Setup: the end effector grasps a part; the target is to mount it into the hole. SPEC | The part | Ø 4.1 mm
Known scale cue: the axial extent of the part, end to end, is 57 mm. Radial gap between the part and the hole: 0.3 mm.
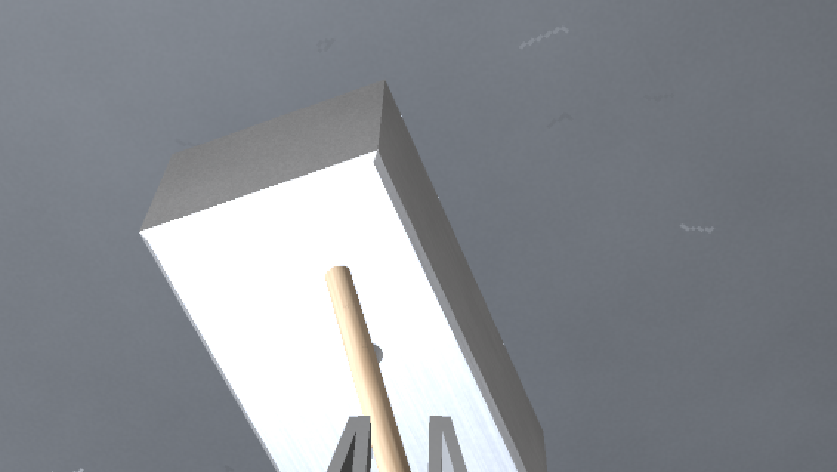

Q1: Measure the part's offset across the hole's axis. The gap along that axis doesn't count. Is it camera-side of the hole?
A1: Yes.
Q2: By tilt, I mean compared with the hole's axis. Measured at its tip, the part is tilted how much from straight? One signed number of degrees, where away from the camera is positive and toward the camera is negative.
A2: -12°
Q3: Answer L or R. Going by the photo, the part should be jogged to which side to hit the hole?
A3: R
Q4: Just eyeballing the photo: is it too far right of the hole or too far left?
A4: It's too far left.
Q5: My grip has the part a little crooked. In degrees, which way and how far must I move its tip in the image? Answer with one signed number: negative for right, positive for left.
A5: -18°
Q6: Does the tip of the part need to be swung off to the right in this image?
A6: Yes.
